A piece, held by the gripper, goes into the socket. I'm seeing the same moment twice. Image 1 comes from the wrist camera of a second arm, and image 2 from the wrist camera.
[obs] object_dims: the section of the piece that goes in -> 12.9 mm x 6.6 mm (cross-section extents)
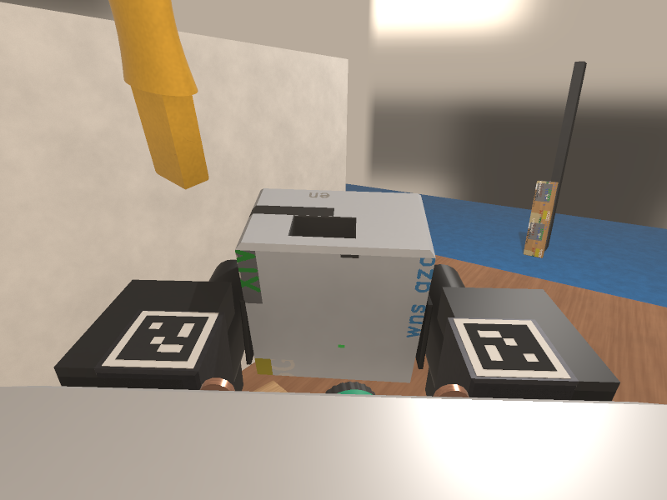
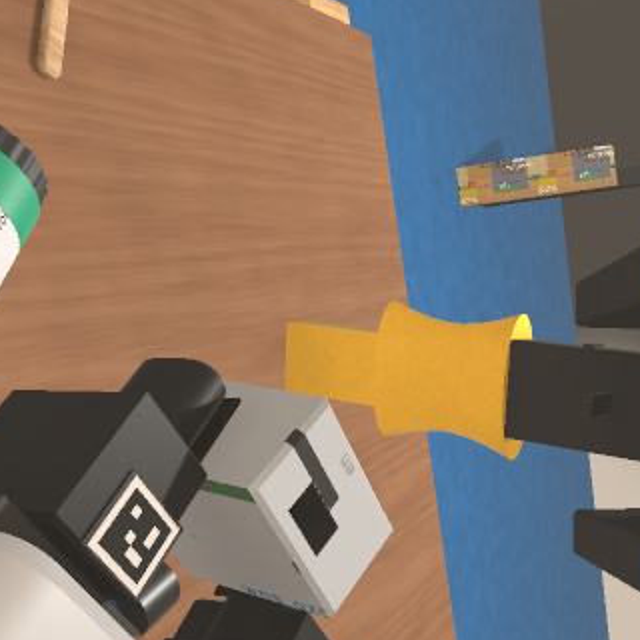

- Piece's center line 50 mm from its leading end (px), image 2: [530, 389]
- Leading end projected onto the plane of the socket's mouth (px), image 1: [187, 195]
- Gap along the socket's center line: 5.2 mm
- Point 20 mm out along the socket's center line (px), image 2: [391, 538]
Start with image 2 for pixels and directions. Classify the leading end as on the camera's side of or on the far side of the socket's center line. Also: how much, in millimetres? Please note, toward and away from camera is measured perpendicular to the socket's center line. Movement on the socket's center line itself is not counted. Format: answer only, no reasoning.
Camera's side, 20.7 mm
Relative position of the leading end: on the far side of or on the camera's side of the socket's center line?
Camera's side
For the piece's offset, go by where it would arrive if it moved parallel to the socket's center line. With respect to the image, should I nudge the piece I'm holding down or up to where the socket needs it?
down
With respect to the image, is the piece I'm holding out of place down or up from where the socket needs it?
up
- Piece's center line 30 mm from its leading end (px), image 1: [148, 40]
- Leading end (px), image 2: [297, 355]
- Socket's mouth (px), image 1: [323, 226]
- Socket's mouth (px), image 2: [314, 519]
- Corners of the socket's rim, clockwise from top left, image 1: [294, 215], [355, 217], [354, 237], [289, 235]
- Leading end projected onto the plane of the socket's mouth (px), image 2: [276, 352]
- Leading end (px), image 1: [182, 177]
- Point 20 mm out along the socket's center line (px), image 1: [322, 140]
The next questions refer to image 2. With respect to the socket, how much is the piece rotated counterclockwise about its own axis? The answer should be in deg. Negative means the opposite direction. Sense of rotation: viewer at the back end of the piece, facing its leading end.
-37
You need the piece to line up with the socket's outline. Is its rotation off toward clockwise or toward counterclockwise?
It's off toward clockwise.
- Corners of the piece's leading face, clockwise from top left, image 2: [286, 323], [310, 322], [308, 386], [284, 389]
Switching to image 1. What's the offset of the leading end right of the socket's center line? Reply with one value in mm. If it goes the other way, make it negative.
-30.5
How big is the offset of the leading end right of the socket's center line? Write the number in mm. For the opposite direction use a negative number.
-30.5
